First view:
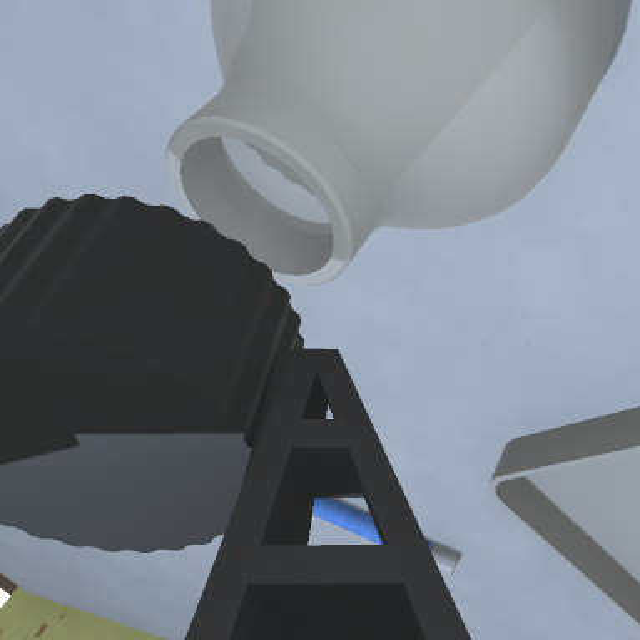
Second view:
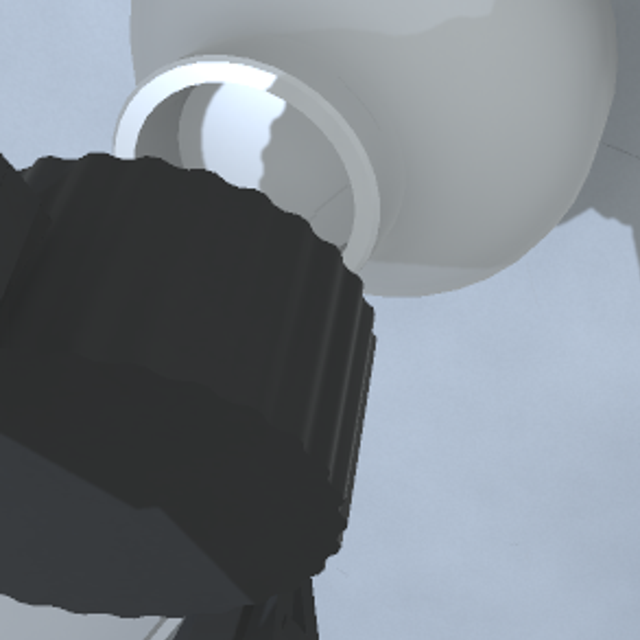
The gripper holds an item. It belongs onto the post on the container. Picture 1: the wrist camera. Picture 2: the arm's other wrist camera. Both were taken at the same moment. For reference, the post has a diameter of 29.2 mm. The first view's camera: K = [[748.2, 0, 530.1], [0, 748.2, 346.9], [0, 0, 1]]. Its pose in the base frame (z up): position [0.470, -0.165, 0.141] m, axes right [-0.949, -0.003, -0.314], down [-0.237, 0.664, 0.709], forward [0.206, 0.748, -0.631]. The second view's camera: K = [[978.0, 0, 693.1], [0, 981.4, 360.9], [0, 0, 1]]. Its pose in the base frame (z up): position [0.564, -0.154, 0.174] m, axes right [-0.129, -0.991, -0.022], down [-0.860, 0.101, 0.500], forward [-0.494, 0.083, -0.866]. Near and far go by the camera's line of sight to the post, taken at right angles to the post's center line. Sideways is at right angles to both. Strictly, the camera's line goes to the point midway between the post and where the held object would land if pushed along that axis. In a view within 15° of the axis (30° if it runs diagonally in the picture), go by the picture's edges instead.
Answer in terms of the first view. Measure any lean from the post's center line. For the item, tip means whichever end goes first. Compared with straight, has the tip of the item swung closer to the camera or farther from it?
farther
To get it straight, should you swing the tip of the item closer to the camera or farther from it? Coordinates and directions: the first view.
closer
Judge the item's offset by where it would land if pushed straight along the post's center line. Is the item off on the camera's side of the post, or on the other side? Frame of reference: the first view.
the camera's side
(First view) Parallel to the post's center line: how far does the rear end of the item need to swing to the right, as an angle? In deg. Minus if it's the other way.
-10
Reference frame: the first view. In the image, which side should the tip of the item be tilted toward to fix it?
Right
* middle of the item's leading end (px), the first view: [152, 321]
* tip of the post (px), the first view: [257, 211]
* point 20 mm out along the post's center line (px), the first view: [171, 305]
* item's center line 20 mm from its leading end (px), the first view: [80, 457]
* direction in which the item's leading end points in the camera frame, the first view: [-0.01, -0.69, 0.72]
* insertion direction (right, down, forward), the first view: [0.31, -0.71, 0.63]
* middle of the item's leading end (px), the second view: [171, 315]
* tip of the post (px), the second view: [245, 191]
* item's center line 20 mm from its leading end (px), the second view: [103, 504]
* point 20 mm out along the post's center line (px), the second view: [155, 267]
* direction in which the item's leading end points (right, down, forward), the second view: [-0.10, -0.74, 0.66]
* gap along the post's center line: 25 mm
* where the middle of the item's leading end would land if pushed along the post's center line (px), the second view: [281, 210]
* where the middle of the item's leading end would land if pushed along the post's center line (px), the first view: [267, 196]
